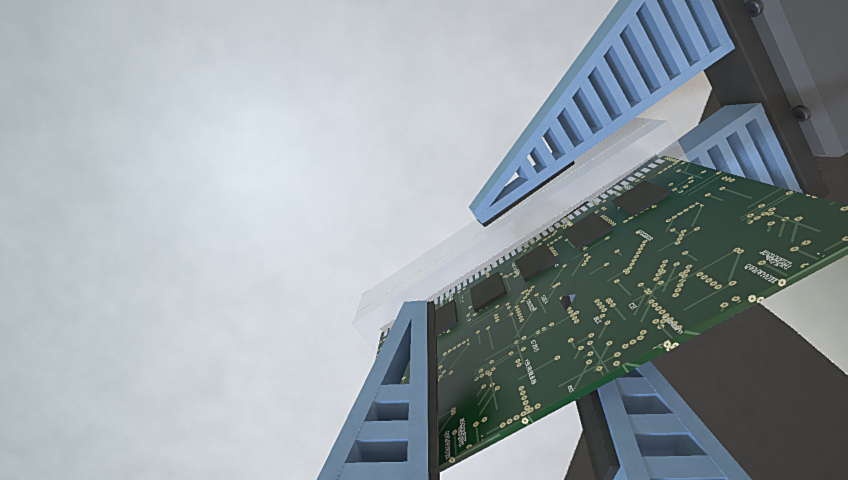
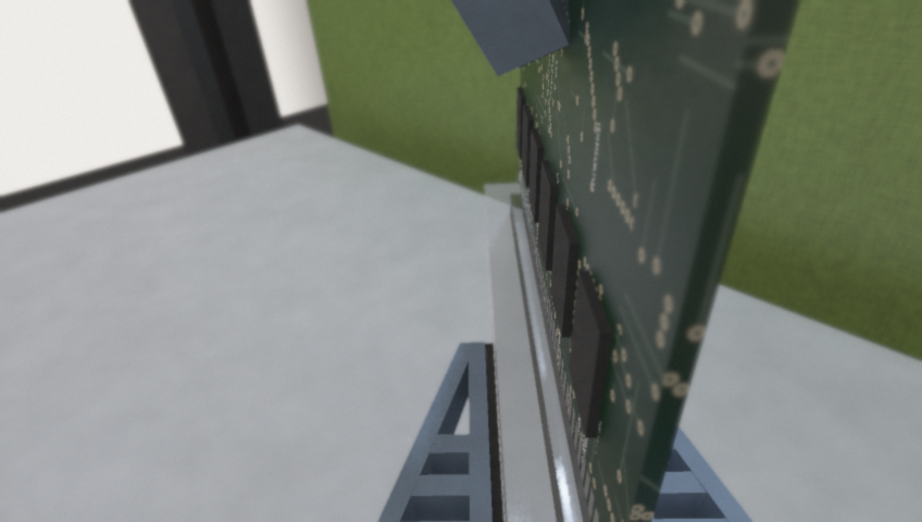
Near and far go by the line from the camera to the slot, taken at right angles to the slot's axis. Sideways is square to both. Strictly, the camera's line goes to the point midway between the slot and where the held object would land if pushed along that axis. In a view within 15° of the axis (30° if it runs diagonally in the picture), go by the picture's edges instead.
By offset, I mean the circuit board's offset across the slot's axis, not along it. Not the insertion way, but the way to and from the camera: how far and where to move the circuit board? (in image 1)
1.1 mm farther from the camera
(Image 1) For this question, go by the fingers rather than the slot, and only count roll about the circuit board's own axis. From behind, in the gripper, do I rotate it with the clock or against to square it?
with
